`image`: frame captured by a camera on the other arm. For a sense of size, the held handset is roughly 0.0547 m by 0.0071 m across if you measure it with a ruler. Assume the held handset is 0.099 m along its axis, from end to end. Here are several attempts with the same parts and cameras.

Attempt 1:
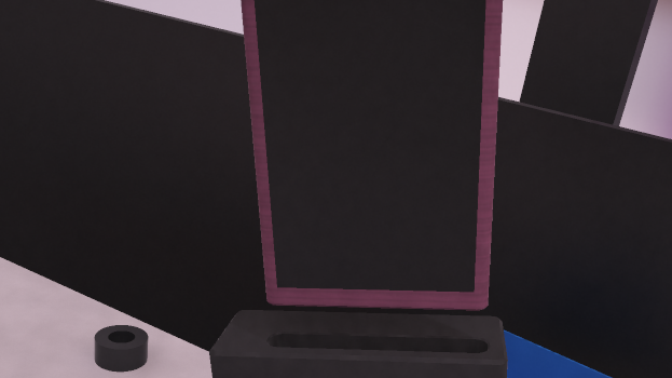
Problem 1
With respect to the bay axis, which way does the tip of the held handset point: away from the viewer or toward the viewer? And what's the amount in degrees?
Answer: 0°
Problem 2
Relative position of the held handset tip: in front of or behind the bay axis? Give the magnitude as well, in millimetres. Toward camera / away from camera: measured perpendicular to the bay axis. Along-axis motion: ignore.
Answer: 0.0 mm
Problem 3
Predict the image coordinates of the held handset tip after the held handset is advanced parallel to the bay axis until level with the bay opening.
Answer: (377, 341)
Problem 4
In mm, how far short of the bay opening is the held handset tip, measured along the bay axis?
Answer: 10.7 mm

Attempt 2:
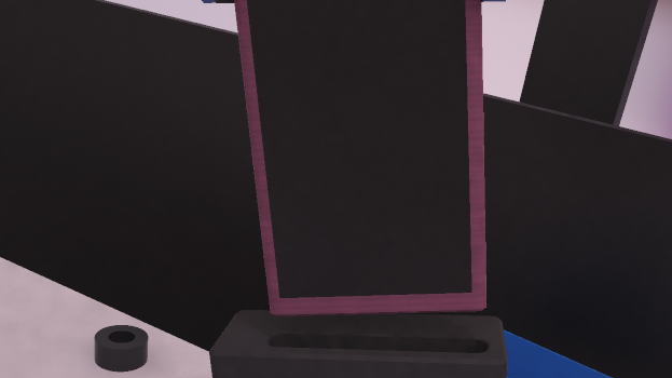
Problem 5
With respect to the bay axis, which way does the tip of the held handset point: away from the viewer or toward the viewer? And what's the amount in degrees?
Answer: toward, 6°
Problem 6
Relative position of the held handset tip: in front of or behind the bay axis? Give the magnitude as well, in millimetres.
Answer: behind, 2.4 mm
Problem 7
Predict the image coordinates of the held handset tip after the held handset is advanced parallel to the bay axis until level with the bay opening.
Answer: (377, 337)
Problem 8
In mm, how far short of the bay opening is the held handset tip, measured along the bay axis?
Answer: 7.7 mm

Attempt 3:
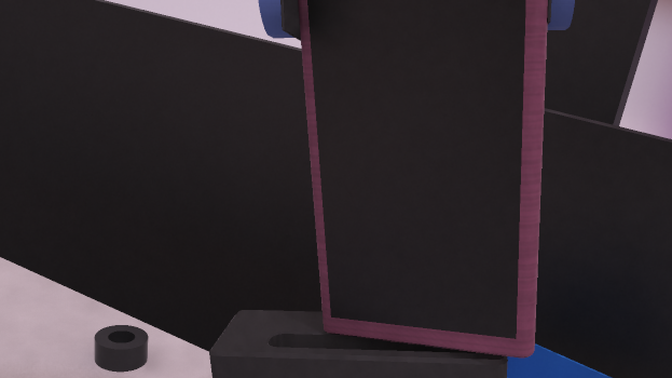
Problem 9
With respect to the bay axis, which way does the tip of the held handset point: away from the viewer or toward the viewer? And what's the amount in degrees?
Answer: toward, 2°
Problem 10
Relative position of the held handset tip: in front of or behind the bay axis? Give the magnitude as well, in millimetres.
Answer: in front, 1.9 mm
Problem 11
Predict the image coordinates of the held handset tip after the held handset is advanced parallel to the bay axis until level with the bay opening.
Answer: (424, 345)
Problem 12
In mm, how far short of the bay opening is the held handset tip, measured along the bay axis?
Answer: 1.2 mm

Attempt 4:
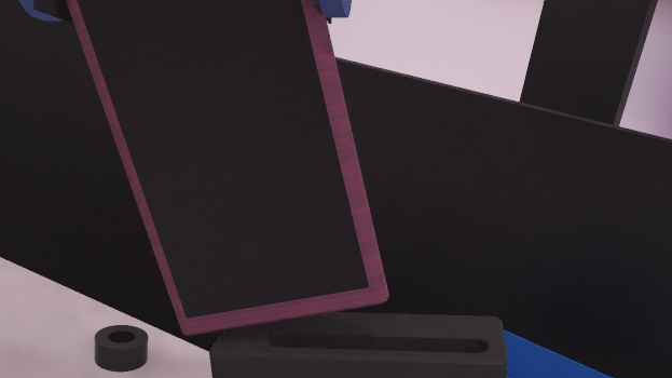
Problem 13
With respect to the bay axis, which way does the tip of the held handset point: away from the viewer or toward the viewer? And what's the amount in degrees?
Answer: toward, 3°
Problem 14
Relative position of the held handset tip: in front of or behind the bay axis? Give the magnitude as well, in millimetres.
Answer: behind, 5.0 mm
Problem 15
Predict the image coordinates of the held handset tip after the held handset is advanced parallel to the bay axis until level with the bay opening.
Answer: (286, 338)
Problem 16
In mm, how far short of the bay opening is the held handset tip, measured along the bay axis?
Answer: 6.2 mm

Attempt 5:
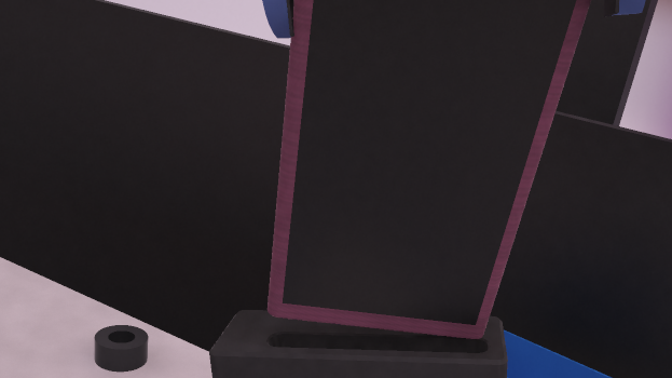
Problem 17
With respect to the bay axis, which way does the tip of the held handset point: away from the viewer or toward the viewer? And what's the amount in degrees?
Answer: away, 13°
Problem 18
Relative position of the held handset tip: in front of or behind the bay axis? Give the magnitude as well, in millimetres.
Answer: behind, 0.4 mm
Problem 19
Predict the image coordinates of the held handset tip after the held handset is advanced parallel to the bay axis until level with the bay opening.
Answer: (377, 341)
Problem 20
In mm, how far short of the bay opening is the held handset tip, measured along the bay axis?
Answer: 5.5 mm

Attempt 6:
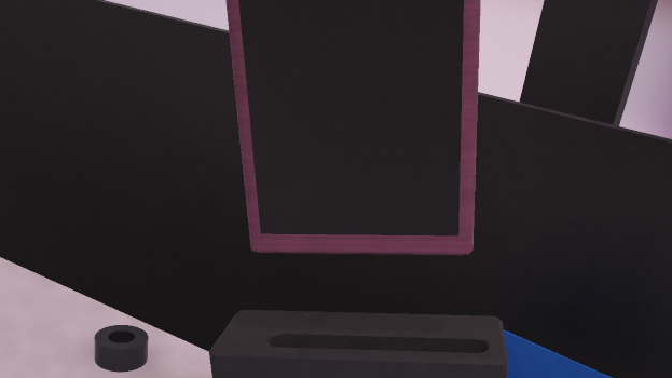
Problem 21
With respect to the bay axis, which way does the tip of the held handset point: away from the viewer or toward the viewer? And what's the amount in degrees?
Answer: 0°
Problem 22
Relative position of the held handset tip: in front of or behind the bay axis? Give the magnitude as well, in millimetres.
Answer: behind, 4.3 mm
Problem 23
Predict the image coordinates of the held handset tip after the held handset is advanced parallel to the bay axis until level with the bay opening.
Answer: (363, 334)
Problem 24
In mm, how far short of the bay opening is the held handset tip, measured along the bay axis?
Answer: 23.2 mm

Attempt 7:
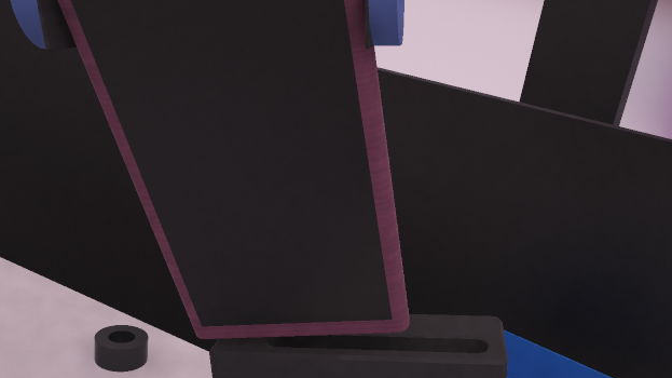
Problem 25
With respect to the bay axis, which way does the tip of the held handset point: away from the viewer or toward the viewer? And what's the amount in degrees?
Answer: away, 18°
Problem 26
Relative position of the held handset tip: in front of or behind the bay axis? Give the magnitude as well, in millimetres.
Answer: behind, 2.0 mm
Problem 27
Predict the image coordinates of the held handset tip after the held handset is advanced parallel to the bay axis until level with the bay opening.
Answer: (302, 341)
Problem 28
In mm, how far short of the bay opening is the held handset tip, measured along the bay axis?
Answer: 4.0 mm

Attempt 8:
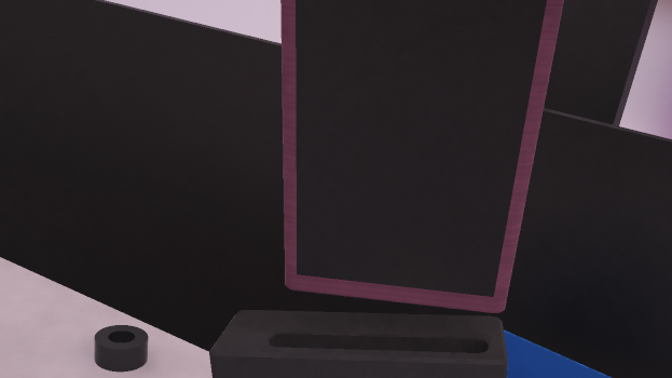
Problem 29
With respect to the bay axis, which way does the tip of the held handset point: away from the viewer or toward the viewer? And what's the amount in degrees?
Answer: away, 10°
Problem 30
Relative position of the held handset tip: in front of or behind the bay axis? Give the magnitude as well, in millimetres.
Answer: behind, 1.1 mm
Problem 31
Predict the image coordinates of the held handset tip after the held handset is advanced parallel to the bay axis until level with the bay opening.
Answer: (394, 339)
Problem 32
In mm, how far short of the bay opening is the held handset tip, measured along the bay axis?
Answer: 12.2 mm
